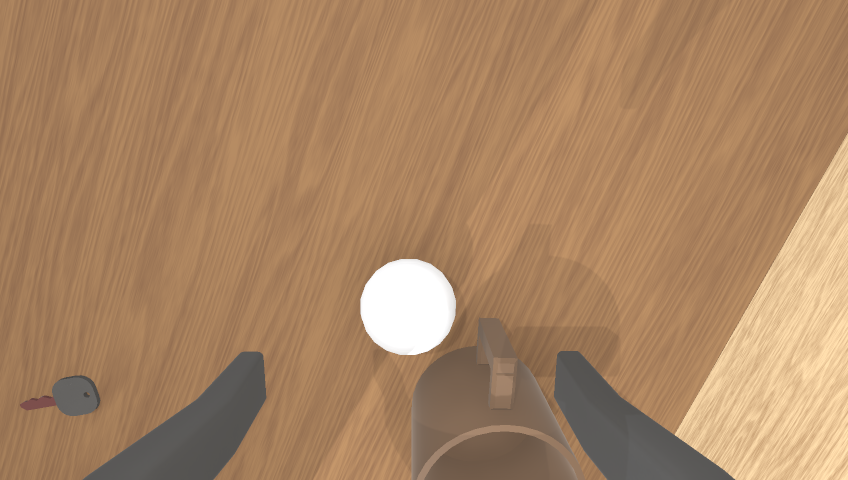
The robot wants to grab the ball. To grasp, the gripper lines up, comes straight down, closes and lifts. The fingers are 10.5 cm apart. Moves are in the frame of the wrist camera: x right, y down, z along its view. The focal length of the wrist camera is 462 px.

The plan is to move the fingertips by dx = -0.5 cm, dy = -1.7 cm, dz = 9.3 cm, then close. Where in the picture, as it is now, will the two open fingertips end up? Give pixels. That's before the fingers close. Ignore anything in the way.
(312, 298) and (499, 298)

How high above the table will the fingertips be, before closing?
3.4 cm

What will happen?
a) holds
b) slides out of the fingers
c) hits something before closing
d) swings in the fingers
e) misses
a
